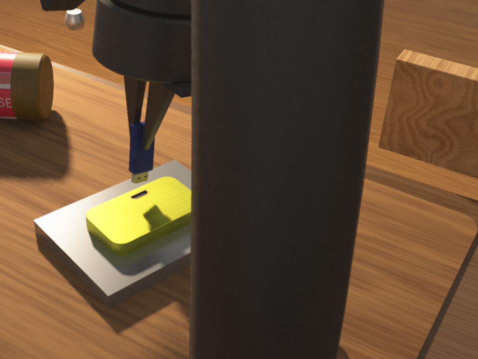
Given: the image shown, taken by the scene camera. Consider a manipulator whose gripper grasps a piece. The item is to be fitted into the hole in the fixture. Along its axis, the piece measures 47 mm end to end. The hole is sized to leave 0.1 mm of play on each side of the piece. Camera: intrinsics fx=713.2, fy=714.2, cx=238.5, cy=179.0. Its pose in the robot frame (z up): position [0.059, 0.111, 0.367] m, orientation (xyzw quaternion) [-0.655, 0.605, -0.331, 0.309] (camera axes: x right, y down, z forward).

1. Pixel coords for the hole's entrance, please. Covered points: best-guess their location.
(139, 194)
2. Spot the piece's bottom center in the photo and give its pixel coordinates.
(140, 181)
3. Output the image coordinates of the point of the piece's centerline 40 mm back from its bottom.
(142, 133)
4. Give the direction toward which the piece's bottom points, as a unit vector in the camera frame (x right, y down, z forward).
[-0.10, 0.90, 0.42]
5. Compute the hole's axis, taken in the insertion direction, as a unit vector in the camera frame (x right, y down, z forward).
[-0.06, 0.81, 0.59]
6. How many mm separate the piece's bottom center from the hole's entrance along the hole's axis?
11.8 mm
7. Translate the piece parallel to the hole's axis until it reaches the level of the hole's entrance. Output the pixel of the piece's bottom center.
(140, 193)
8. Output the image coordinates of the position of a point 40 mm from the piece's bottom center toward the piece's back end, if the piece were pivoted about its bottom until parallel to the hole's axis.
(139, 137)
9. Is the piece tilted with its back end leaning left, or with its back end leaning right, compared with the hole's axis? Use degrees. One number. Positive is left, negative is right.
-4
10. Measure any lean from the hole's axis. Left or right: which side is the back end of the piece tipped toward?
Right
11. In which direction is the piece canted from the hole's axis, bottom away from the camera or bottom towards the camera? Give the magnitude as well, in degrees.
Towards, 11°
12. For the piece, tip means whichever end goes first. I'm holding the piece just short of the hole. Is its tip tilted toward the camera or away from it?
Toward the camera.
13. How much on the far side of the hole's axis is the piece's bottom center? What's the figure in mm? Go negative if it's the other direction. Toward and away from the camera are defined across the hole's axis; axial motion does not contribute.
+2.1
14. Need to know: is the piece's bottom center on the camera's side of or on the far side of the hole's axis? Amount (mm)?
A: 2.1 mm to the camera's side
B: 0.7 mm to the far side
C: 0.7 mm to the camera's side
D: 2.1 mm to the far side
D
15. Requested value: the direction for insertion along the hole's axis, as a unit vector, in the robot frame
[0.00, 0.00, -1.00]
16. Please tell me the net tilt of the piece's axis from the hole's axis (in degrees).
12°
